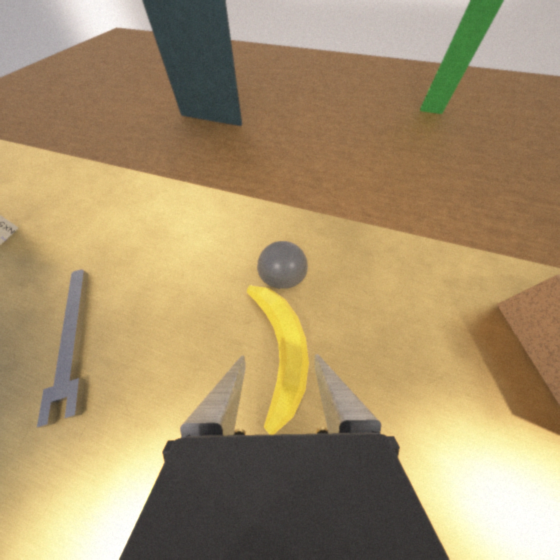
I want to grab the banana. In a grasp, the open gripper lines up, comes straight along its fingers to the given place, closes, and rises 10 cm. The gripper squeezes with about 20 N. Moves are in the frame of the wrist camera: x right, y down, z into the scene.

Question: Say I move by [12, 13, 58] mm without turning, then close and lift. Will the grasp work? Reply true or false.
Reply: true

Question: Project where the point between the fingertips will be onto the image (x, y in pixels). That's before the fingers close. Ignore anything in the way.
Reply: [291, 353]

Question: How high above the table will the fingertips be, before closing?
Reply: 12 mm
